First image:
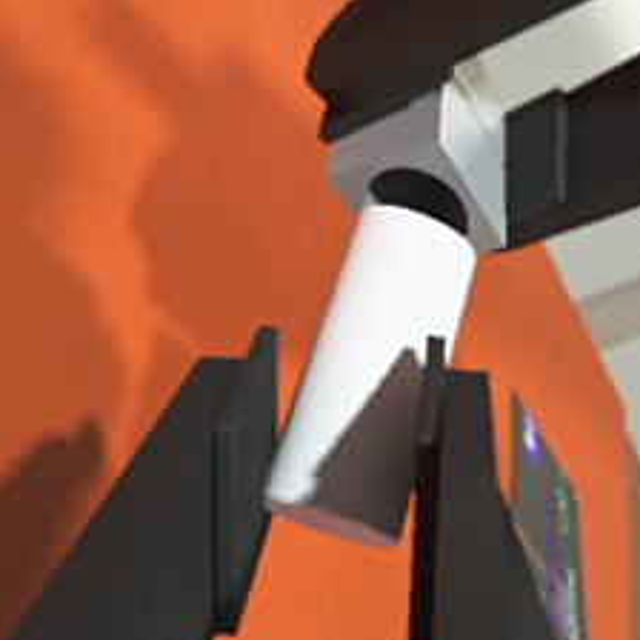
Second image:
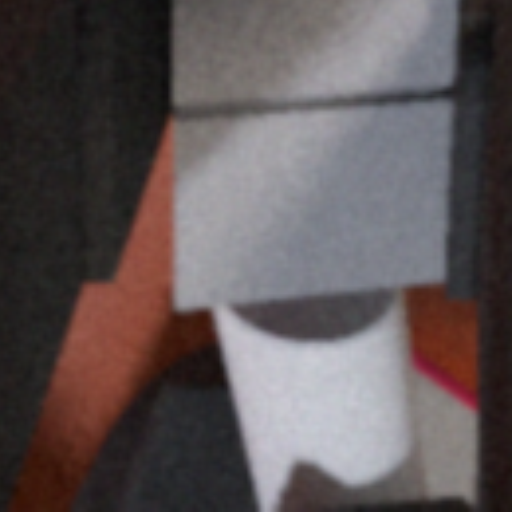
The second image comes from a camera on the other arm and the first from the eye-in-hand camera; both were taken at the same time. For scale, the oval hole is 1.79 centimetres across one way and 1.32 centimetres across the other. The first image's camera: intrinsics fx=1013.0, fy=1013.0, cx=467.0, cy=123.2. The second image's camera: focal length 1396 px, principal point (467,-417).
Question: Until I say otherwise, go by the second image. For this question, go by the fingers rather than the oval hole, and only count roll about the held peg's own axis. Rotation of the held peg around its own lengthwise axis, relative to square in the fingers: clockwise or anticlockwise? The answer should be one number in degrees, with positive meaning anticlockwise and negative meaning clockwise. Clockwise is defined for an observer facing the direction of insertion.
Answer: -28
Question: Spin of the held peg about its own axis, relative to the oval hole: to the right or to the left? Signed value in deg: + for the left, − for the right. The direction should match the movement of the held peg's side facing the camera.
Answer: 33
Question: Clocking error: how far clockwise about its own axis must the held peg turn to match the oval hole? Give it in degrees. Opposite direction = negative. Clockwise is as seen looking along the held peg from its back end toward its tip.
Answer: 33
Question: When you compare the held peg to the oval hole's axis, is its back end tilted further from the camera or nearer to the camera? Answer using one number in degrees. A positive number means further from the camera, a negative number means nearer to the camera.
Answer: 18
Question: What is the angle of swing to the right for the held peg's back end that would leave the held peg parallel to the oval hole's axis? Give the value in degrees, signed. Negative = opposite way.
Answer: -7
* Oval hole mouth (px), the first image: (417,213)
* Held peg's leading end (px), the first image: (416,235)
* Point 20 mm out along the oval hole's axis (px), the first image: (407,331)
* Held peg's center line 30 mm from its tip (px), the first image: (348,457)
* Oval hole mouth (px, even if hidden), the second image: (304,227)
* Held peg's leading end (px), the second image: (303,272)
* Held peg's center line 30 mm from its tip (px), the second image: (337,466)
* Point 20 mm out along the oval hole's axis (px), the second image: (301,432)
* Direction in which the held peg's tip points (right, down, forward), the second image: [-0.05, -0.87, -0.50]
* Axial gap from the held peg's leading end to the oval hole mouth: 4.2 mm
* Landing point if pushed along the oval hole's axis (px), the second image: (303,228)
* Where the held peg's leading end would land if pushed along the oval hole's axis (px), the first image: (417,212)
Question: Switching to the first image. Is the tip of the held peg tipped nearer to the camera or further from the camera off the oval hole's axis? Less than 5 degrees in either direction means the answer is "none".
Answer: Nearer
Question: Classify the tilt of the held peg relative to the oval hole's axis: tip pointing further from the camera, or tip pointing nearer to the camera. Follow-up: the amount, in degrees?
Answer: Nearer, 17 degrees
